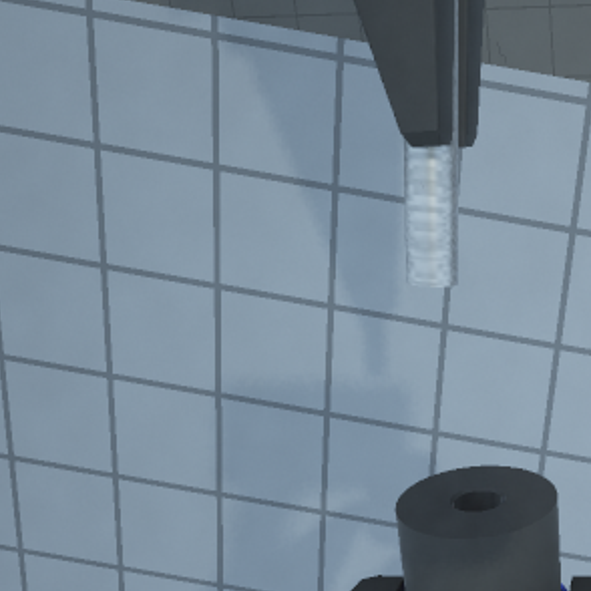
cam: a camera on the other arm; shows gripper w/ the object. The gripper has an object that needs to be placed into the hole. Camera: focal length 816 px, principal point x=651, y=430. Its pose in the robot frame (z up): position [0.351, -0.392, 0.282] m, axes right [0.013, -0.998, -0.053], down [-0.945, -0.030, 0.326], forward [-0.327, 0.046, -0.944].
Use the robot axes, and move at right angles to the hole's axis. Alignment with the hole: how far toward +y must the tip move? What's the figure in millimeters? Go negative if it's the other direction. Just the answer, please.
-3

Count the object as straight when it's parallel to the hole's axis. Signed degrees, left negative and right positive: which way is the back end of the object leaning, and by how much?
+4.5°

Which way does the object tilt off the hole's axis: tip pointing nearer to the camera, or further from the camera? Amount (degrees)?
nearer, 2.8°

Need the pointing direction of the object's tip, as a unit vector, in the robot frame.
[-1.00, 0.06, 0.01]

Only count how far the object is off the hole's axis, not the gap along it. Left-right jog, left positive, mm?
-3 mm

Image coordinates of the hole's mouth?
x=477, y=498

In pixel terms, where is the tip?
x=432, y=282

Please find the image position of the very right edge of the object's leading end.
x=458, y=283

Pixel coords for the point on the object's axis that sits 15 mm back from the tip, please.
x=430, y=150

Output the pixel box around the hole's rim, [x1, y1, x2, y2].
[453, 488, 502, 510]

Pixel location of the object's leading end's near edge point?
x=432, y=287

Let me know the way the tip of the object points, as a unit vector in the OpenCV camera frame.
[-0.07, 0.95, 0.32]

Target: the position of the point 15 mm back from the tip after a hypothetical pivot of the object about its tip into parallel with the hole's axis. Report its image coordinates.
x=420, y=150

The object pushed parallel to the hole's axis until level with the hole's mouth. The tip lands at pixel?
x=452, y=498

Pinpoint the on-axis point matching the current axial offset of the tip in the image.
x=460, y=283
